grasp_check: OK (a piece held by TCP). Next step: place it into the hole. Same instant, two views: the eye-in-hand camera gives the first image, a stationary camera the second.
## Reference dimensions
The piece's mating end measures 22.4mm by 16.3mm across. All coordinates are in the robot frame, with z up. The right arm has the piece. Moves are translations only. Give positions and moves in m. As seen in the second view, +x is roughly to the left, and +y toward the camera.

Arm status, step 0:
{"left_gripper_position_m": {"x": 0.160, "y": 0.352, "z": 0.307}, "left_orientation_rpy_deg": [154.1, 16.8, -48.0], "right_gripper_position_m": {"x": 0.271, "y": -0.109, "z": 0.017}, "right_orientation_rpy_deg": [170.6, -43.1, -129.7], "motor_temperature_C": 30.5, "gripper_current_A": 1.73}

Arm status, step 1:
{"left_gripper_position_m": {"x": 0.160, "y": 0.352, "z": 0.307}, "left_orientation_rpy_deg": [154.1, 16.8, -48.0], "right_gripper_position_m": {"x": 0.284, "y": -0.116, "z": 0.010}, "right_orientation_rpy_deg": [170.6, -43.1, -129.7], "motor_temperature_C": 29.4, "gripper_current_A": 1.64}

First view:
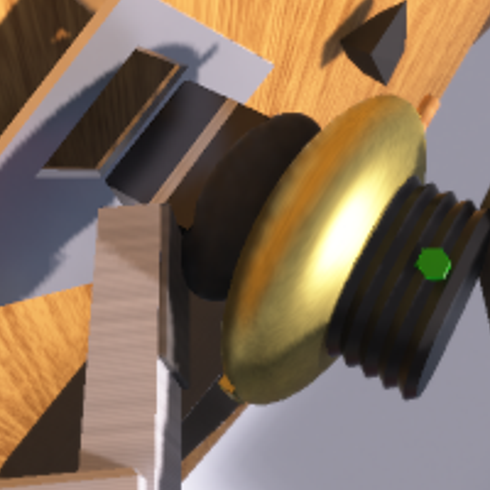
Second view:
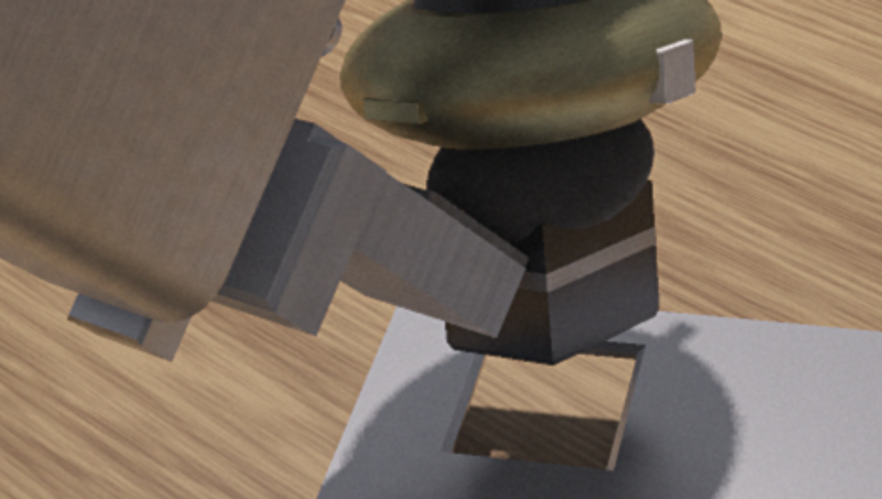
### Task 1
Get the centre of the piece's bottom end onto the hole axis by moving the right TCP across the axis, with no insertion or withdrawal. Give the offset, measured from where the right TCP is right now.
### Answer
{"x": 0.001, "y": 0.000, "z": 0.000}
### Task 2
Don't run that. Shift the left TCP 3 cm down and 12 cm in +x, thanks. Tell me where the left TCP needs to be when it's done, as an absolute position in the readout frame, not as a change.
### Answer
{"x": 0.280, "y": 0.352, "z": 0.277}
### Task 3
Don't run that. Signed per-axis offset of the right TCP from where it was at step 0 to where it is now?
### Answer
{"x": 0.013, "y": -0.007, "z": -0.007}
